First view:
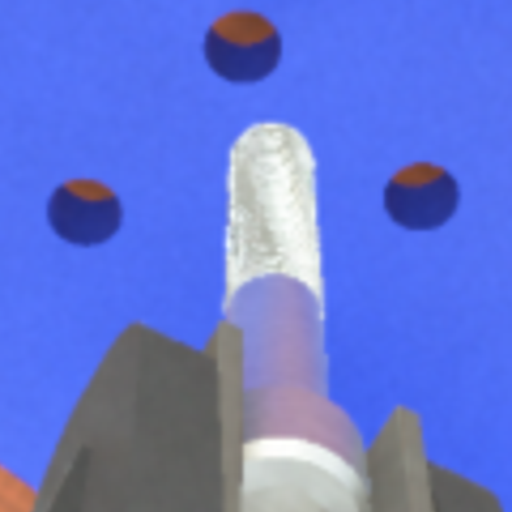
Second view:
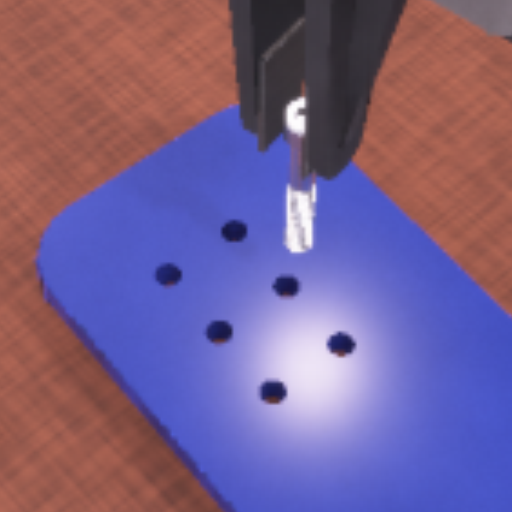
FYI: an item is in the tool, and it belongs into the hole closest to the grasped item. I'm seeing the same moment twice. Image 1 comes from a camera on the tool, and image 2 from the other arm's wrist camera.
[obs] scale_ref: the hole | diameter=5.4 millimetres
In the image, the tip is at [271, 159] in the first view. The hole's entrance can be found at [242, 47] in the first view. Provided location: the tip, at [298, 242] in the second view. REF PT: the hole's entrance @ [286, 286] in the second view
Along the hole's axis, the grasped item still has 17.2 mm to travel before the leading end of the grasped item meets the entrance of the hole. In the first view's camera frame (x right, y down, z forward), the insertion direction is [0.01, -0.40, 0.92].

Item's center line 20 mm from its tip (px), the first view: [274, 320]
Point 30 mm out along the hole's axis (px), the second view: [289, 199]
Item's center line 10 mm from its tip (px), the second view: [300, 211]
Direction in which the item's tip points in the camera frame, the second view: [0.05, 0.48, 0.88]
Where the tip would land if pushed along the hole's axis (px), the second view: [296, 290]
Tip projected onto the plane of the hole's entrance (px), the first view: [271, 54]
